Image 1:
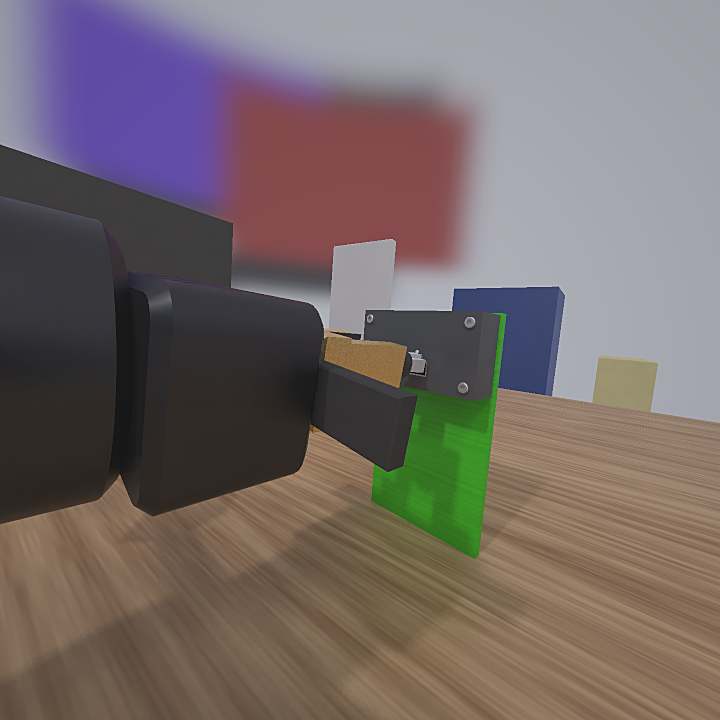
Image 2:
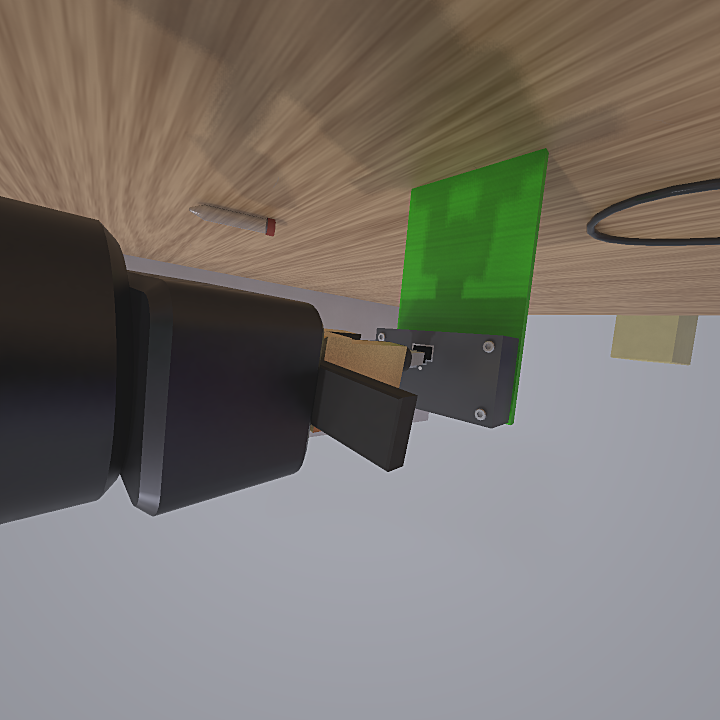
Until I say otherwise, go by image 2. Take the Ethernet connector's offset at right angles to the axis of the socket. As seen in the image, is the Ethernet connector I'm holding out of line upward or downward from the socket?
downward

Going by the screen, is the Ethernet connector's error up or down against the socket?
The error is down on the screen.

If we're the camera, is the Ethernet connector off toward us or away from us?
away from us

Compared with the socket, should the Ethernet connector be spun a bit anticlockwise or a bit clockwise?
anticlockwise
